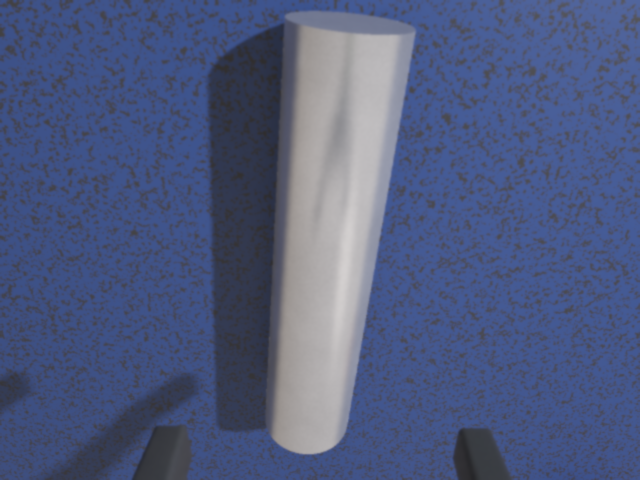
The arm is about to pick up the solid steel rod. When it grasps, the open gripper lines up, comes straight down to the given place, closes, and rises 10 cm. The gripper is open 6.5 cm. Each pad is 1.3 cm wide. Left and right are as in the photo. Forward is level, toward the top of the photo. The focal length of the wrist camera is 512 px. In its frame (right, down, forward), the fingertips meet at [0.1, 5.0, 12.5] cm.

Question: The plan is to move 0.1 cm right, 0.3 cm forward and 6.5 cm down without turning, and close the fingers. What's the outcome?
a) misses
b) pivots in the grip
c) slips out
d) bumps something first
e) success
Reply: c
